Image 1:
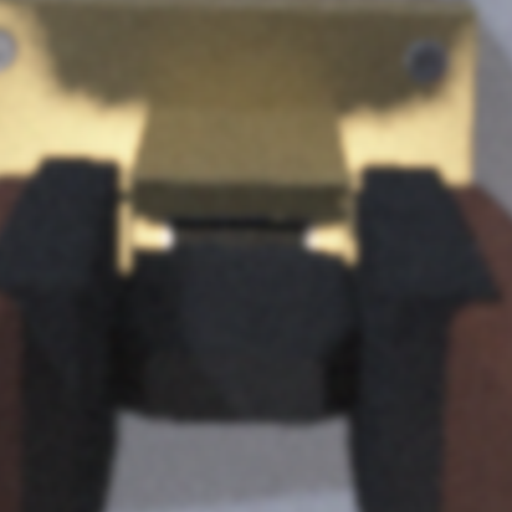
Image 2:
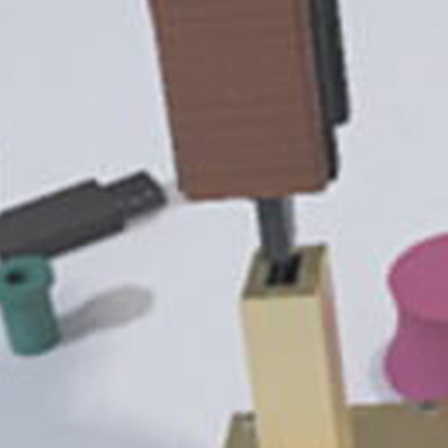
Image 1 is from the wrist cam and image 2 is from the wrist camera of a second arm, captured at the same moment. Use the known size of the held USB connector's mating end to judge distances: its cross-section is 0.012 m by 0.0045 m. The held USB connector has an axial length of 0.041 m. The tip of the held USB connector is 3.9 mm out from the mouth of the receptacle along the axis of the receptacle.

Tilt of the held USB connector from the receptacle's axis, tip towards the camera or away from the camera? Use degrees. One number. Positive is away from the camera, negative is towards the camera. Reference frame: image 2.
0
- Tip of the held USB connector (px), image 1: [238, 255]
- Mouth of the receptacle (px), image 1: [238, 247]
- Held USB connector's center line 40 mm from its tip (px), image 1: [233, 384]
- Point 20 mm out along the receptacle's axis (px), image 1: [237, 302]
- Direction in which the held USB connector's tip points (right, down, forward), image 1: [-0.01, -0.20, 0.98]
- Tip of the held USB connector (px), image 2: [280, 248]
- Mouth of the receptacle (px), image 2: [284, 269]
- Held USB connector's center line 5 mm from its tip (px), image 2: [276, 219]
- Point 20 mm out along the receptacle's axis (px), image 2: [269, 155]
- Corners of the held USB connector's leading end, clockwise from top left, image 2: [270, 234], [297, 232], [290, 262], [262, 264]
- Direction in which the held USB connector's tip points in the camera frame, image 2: [0.08, 0.92, 0.37]
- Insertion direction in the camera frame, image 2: [0.08, 0.93, 0.37]
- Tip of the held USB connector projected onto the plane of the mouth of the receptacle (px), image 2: [283, 269]
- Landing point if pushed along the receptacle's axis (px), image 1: [239, 245]
